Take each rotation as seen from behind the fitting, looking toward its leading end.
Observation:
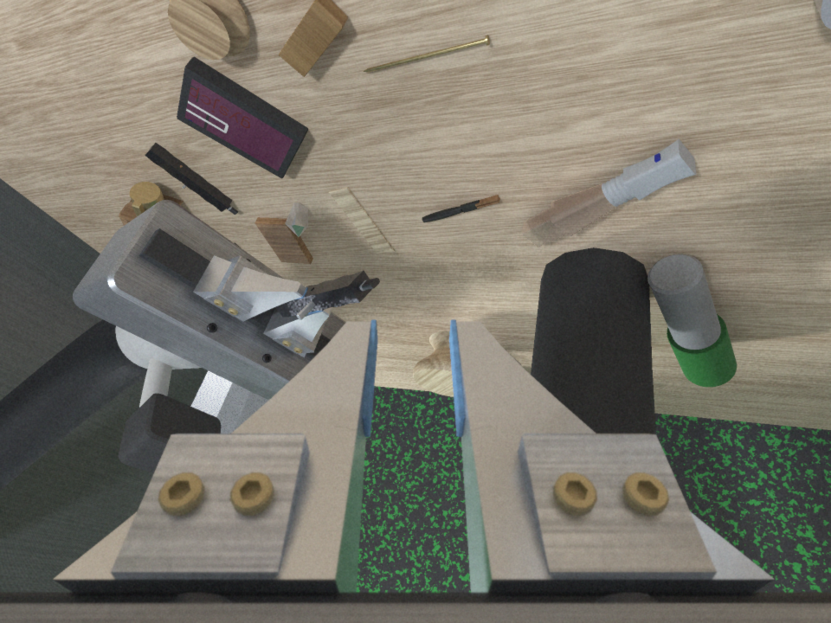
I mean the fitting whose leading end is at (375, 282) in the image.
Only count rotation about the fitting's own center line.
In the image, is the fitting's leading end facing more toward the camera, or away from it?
toward

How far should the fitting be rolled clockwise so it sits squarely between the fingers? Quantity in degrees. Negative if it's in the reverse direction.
20
